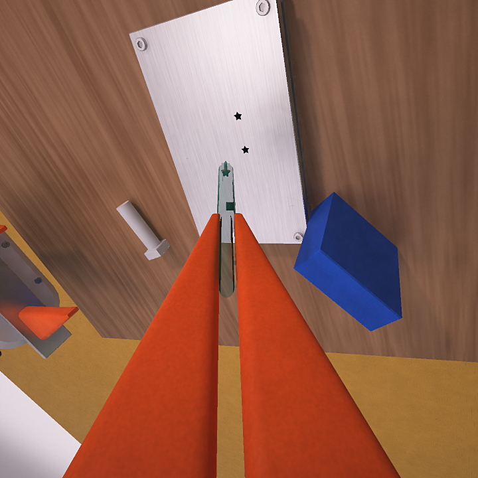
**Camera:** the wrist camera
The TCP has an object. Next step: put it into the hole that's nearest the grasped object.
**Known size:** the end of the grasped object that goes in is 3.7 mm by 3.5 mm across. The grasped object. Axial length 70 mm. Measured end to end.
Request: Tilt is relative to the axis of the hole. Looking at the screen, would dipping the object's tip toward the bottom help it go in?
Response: Yes
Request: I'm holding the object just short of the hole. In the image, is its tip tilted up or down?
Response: Up
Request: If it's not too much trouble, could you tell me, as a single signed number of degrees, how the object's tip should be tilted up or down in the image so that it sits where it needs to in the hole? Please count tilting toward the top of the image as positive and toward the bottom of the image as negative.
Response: -2°
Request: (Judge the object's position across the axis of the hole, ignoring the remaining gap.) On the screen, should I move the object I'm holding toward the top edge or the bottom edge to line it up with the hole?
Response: bottom
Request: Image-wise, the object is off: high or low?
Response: High
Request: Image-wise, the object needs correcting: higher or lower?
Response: Lower
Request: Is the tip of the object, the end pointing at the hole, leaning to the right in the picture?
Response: No
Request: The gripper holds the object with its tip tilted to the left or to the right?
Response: The tip is tilted to the left.
